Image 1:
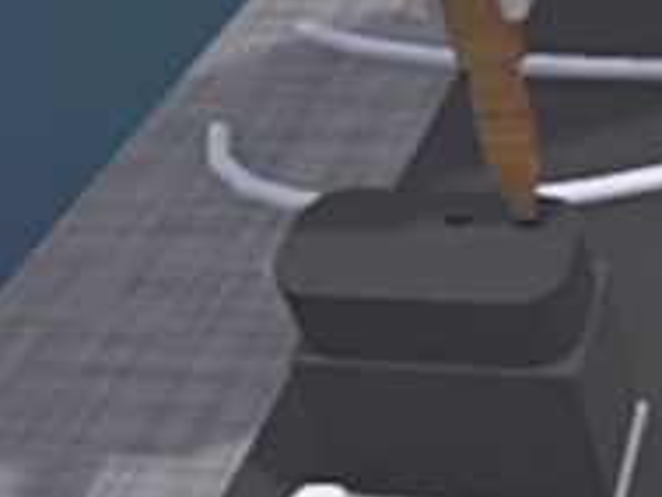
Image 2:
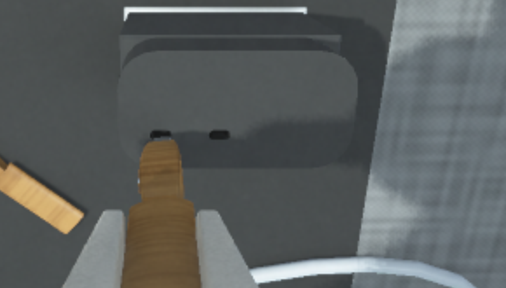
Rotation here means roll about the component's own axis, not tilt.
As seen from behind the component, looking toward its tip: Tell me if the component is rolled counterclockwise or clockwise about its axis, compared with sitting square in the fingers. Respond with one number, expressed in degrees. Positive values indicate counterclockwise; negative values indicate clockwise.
+7

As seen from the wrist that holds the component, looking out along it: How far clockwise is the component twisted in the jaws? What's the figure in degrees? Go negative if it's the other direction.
-7
